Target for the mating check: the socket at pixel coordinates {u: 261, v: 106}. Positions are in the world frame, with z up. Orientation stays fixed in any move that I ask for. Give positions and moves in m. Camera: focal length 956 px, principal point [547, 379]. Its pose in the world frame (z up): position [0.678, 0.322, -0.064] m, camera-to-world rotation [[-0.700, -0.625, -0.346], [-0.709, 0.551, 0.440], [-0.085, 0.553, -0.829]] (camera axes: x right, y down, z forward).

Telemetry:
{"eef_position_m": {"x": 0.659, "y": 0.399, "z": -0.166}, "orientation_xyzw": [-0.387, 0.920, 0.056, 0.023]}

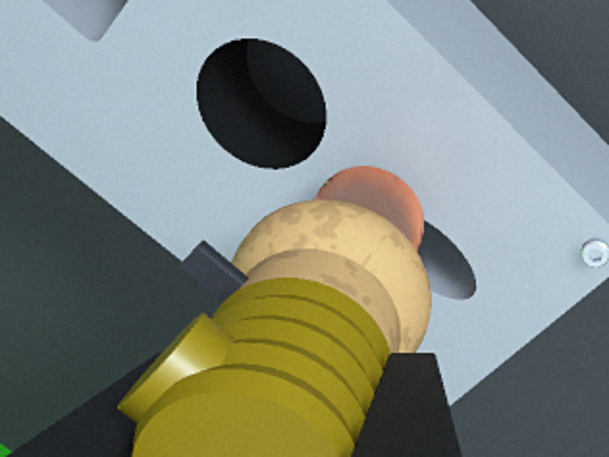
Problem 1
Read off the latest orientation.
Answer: [-0.387, 0.920, 0.056, 0.023]
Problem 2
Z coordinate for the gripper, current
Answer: -0.166
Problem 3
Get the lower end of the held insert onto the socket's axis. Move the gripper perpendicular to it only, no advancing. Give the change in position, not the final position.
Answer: {"x": 0.026, "y": -0.001, "z": 0.000}
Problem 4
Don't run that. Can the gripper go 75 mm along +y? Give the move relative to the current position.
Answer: {"x": 0.000, "y": 0.075, "z": 0.000}
